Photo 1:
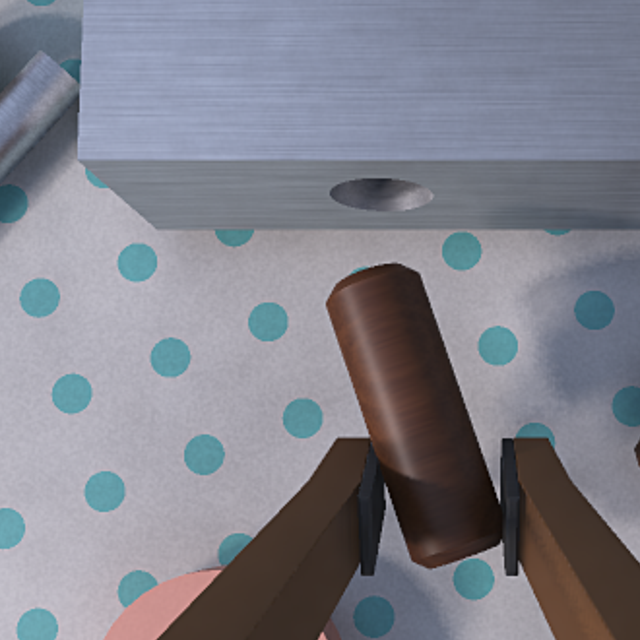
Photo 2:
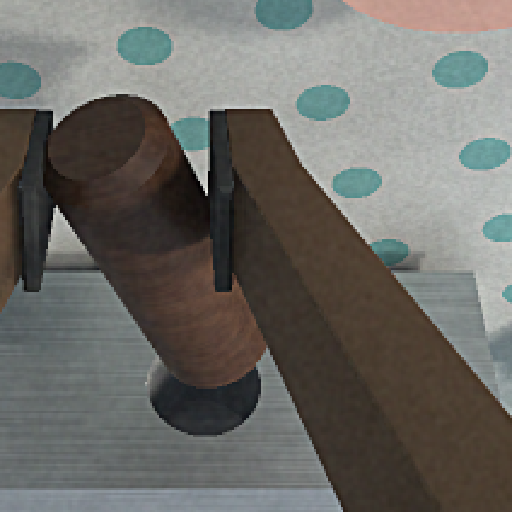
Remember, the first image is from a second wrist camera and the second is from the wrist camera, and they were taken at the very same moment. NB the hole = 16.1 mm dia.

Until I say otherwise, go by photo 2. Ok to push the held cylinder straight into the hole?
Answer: Not yet. Swing the held cylinder's tail end 19 deg right and 2 deg farther from the camera, pivoting on its leading end. Shift the held cylinder 2 mm left and 1 mm farther from the camera. Then slide it straight in.
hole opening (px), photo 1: [381, 195]
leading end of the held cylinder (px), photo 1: [369, 278]
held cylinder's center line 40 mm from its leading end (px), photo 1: [453, 526]
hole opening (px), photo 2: [203, 383]
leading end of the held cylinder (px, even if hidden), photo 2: [219, 342]
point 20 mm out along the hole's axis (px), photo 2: [207, 305]
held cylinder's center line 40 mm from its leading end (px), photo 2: [111, 163]
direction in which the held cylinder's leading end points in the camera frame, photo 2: [0.33, 0.64, 0.69]
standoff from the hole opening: 13 mm
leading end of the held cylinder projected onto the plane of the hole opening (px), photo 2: [216, 393]
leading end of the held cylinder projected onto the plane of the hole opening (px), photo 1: [369, 192]
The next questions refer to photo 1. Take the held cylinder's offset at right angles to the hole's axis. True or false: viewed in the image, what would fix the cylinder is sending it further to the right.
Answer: True
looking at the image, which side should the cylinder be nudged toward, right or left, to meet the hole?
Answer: right
